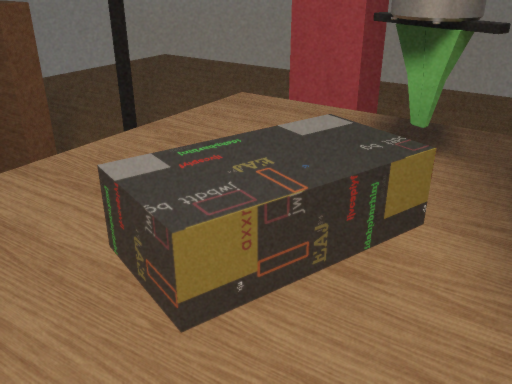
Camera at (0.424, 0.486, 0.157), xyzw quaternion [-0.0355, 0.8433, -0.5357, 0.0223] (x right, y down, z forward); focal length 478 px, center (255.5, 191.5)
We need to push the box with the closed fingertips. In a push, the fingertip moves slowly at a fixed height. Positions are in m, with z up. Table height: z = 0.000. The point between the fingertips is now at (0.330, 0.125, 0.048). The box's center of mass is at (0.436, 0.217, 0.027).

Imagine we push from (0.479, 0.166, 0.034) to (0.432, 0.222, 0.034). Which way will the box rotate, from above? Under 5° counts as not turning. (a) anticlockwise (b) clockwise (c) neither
c
